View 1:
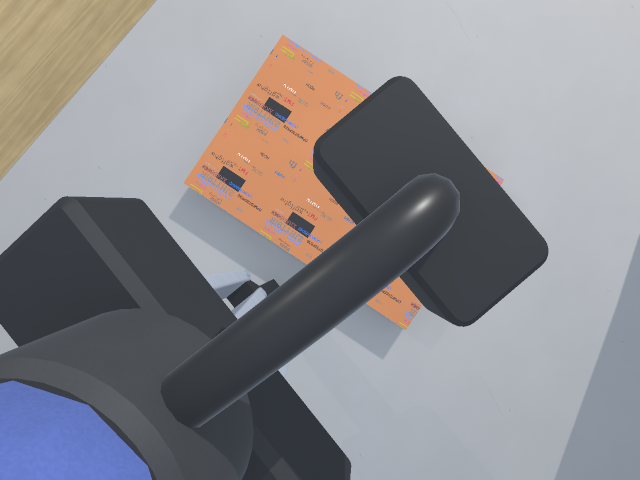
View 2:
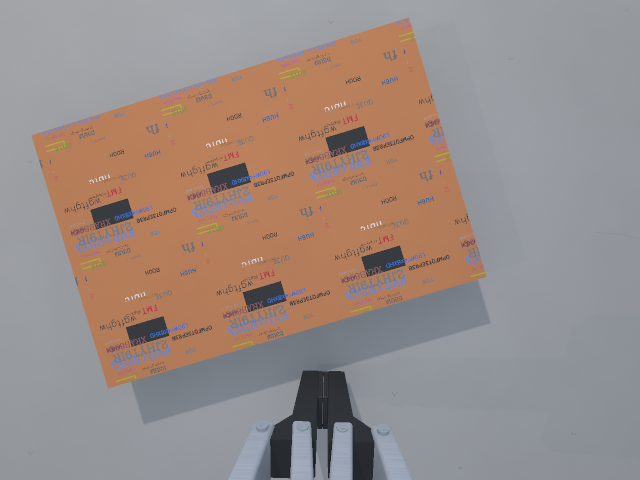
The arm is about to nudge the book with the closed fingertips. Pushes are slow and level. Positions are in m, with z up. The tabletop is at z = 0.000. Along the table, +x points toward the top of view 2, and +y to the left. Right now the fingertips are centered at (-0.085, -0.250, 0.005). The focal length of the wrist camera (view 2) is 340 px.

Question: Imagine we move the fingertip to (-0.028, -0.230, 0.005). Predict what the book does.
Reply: It slides along with almost no turn.

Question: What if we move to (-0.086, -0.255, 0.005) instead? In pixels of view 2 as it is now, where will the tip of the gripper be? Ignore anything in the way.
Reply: (333, 389)
